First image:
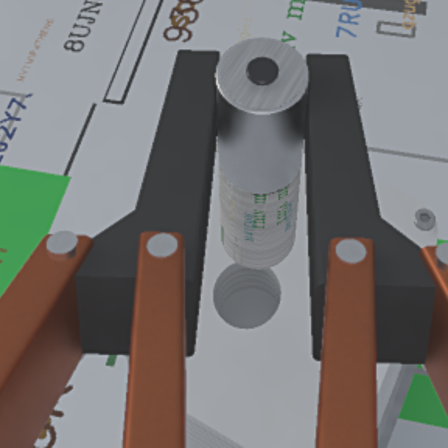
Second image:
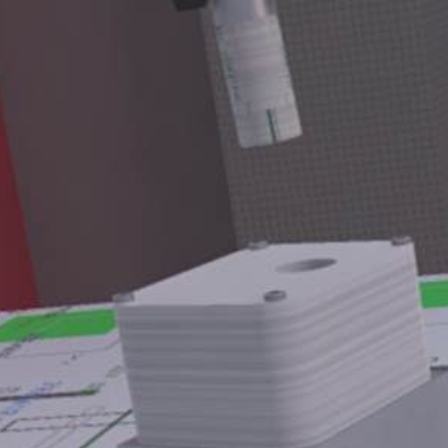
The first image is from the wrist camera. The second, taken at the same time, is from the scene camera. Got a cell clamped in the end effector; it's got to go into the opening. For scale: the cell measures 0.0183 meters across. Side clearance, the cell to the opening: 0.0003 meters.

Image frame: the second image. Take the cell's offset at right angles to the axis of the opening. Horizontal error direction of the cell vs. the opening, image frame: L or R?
L
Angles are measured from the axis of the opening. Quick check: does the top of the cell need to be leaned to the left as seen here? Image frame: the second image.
No.
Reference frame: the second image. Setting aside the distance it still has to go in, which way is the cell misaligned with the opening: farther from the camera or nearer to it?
Farther
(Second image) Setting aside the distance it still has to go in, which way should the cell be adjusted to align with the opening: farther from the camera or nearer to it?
Nearer
